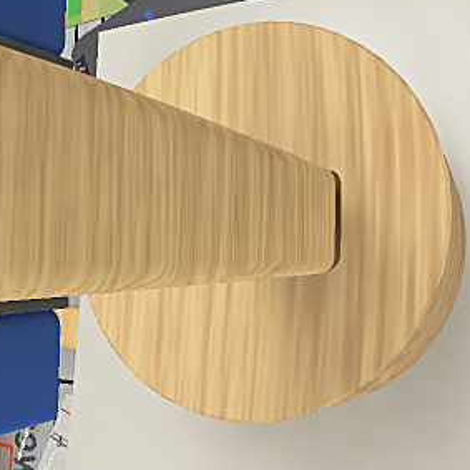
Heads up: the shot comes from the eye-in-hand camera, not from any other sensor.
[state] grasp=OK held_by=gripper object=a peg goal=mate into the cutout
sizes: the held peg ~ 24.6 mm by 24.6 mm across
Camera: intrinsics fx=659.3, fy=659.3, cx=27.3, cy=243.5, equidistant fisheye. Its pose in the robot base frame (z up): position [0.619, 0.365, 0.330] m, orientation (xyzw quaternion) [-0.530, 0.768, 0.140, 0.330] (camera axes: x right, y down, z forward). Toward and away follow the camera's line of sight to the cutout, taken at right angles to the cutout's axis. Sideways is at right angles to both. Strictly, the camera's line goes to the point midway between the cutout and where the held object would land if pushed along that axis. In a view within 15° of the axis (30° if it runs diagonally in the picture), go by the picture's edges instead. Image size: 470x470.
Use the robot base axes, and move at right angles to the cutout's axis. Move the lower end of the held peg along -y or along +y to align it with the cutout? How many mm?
+y, 1.6 mm
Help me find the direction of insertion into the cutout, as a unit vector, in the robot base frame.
[0.00, 0.00, -1.00]
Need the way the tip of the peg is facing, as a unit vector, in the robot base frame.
[0.11, -0.05, -0.99]
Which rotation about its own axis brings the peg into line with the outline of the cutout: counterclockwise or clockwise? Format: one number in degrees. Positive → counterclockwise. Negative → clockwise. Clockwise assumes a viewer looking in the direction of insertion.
1
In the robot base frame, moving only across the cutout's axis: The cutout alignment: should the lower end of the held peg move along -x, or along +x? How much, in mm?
+x, 2.8 mm
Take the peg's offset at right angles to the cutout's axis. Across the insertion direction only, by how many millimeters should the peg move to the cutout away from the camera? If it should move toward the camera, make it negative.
+3.1 mm
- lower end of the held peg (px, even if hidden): (287, 220)
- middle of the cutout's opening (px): (293, 220)
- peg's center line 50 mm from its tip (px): (193, 207)
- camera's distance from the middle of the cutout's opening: 17.3 cm
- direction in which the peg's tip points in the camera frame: [0.66, 0.01, 0.75]
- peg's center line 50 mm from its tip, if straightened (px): (194, 172)
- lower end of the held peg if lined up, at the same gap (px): (277, 212)
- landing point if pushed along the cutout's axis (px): (302, 228)
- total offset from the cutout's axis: 3.2 mm
